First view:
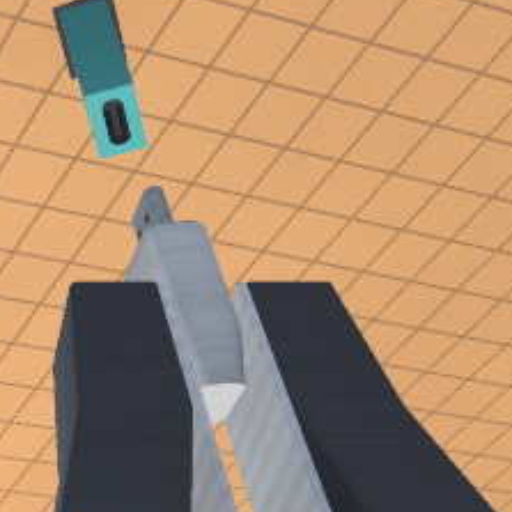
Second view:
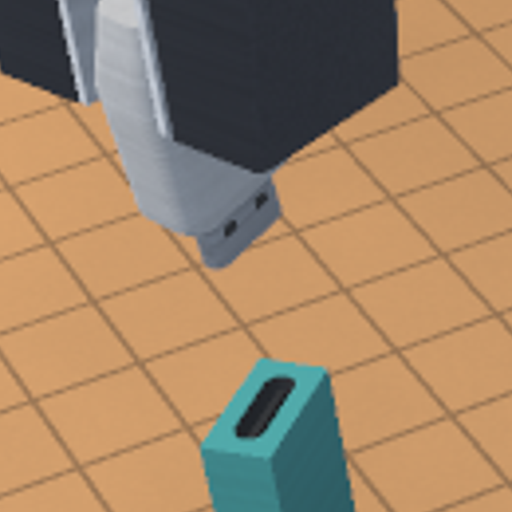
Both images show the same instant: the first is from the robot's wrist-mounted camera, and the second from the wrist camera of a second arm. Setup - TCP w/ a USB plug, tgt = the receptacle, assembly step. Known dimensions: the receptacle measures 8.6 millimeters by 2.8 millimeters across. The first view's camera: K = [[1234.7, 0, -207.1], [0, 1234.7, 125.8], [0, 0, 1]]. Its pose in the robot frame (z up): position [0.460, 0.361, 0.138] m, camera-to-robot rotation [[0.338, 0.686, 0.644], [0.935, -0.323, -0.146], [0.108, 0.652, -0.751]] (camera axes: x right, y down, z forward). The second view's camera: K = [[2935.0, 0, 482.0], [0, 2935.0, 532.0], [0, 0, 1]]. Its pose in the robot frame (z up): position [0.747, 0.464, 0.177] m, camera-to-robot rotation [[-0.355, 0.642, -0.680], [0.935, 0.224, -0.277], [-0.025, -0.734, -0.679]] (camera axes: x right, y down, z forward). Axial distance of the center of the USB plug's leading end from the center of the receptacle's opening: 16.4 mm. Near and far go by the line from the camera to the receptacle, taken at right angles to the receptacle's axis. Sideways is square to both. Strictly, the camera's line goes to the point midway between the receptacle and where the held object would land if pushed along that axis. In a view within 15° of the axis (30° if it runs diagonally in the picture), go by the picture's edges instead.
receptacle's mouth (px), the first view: (116, 122)
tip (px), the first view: (146, 204)
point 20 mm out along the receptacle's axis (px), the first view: (150, 234)
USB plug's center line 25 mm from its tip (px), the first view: (206, 390)
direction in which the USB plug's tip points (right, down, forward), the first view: [-0.09, -0.78, 0.62]
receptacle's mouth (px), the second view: (264, 407)
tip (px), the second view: (243, 238)
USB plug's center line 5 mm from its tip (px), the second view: (229, 193)
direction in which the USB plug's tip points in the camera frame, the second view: [0.16, 0.63, 0.76]
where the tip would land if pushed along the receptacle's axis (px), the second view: (276, 398)
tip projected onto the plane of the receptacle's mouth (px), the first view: (118, 114)

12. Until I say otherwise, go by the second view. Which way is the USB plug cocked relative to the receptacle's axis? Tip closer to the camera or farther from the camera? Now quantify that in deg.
farther, 8.7°

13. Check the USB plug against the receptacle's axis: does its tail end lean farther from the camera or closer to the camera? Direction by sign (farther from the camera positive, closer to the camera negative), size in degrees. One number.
-8.7

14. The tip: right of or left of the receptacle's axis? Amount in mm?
right, 1.1 mm

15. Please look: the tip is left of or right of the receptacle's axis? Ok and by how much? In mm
right, 1.1 mm

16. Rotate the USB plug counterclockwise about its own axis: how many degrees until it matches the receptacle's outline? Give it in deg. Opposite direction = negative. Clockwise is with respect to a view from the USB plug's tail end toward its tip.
19.8

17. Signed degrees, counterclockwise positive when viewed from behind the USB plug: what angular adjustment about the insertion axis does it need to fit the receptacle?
+19.8

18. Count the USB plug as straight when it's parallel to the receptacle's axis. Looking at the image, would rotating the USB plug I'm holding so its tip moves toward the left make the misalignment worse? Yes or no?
No

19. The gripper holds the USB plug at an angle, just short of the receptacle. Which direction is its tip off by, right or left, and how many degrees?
Right, 4.3 degrees

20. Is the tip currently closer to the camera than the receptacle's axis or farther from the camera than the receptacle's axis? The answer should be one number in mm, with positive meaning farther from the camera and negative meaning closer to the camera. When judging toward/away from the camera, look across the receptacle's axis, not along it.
0.9

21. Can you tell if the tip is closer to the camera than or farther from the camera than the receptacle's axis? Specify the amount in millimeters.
farther, 0.9 mm
